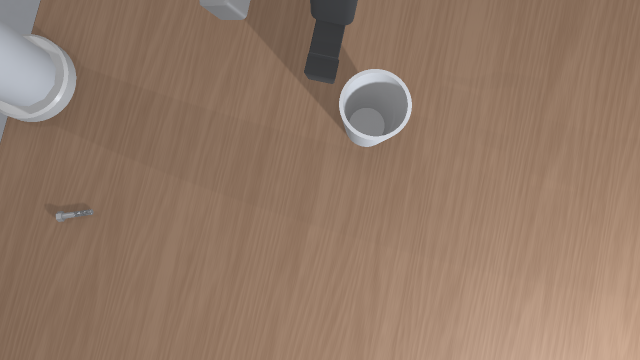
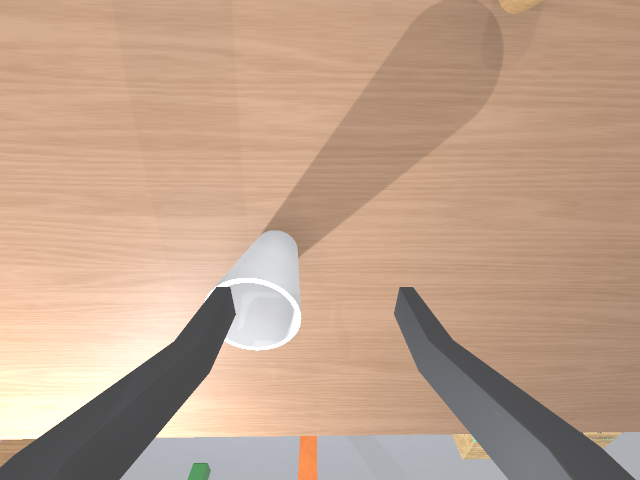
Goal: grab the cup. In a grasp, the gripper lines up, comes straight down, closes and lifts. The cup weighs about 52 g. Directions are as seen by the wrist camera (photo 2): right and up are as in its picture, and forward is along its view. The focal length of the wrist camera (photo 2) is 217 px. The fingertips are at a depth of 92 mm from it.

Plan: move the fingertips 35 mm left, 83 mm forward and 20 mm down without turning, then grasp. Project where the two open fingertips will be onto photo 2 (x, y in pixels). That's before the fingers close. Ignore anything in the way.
(230, 297) and (316, 297)

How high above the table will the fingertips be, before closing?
62 mm

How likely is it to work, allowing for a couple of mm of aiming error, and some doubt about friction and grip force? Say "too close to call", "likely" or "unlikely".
unlikely

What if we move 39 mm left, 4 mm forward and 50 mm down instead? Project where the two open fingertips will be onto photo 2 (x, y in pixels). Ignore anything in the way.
(148, 412) and (306, 411)

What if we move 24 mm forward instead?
(251, 288) and (380, 288)
